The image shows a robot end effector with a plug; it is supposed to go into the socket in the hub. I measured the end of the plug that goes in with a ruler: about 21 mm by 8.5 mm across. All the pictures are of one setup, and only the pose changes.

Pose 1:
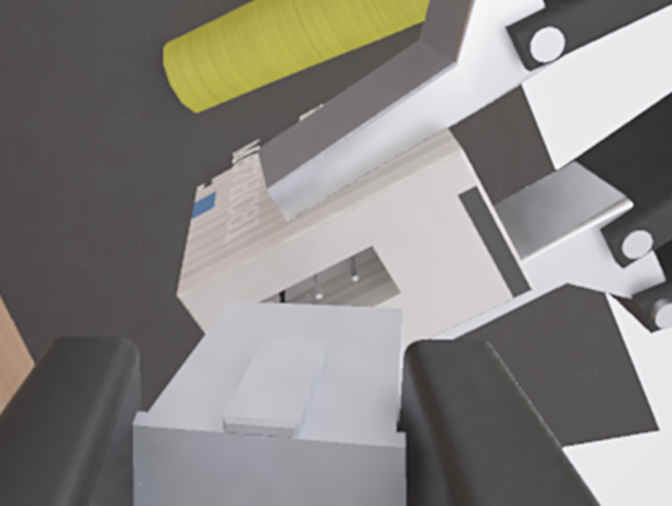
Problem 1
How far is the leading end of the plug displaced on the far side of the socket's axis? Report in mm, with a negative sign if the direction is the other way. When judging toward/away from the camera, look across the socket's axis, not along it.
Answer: -5.3
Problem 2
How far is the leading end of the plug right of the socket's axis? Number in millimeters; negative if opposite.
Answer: -1.1
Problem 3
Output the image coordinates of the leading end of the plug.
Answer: (315, 337)

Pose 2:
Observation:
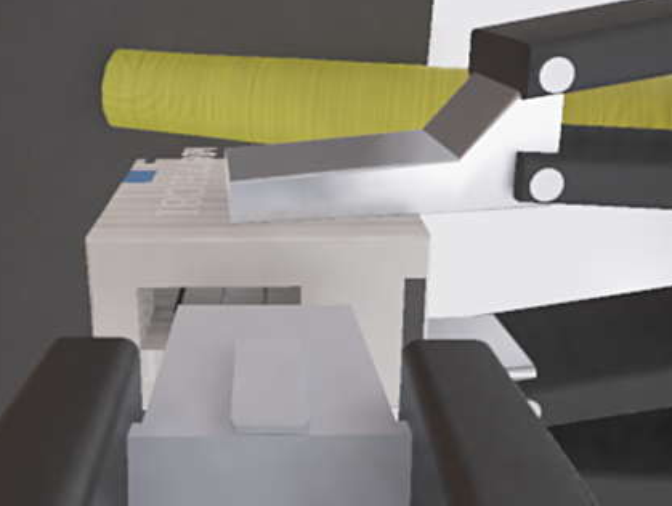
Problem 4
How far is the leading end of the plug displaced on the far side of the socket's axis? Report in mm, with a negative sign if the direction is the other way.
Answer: -1.9
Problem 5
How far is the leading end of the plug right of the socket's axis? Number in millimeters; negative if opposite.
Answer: 6.0
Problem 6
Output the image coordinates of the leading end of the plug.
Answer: (264, 337)

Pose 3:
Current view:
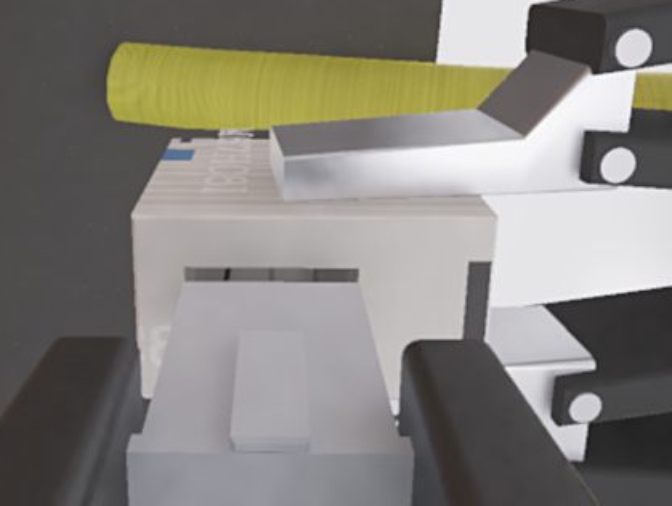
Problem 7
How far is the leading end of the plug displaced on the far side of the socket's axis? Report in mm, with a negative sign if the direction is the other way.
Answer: 0.0
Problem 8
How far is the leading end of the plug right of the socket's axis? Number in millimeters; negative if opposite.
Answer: 0.0
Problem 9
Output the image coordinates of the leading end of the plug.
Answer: (271, 313)

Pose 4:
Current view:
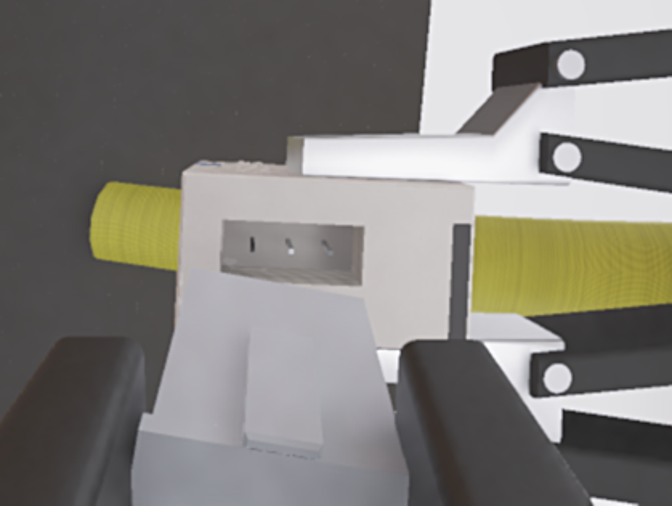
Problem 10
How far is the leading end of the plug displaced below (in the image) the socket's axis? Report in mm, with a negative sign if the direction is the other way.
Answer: 3.6
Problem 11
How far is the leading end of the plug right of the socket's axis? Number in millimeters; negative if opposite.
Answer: -3.7
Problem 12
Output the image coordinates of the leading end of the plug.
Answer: (271, 313)
